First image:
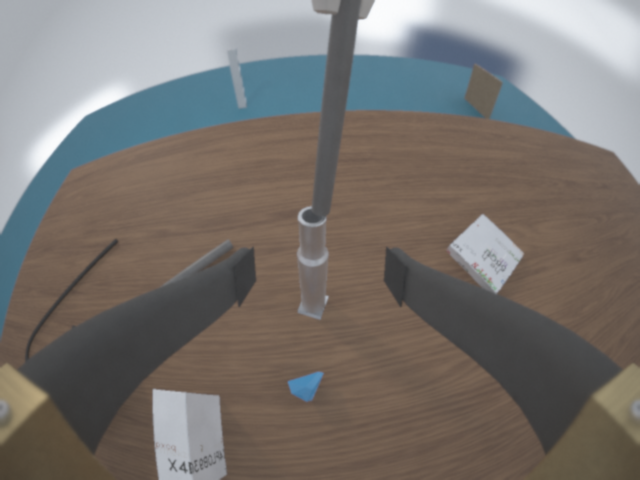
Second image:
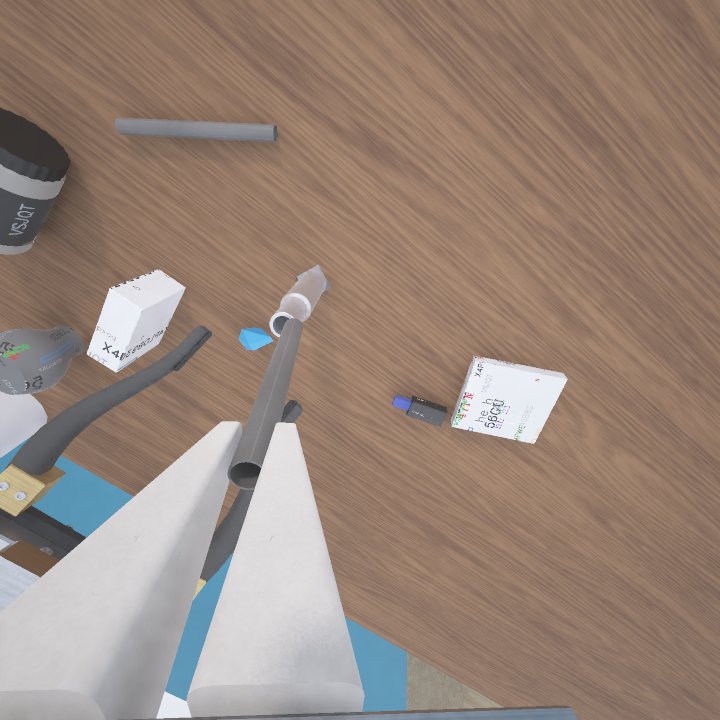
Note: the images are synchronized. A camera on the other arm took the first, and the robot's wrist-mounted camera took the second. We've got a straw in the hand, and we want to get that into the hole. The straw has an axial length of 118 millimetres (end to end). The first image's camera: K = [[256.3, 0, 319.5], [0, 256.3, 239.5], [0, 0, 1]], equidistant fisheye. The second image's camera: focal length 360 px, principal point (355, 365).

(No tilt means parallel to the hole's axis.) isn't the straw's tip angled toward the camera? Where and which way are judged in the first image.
yes

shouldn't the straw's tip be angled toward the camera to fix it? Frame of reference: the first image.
no

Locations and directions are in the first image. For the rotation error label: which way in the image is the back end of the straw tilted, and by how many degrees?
Right, 4.5°

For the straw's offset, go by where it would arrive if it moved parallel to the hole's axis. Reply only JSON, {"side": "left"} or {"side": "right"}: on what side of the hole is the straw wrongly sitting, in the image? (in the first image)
{"side": "right"}

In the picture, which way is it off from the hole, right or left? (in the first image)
right

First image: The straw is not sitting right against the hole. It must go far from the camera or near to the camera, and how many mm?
Near to the camera, by 4.0 mm.

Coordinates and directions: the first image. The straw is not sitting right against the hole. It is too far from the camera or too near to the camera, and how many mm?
Too far from the camera, by 4.0 mm.

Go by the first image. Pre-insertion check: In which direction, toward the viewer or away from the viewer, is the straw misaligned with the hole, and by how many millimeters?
Away from the viewer, 4.0 mm
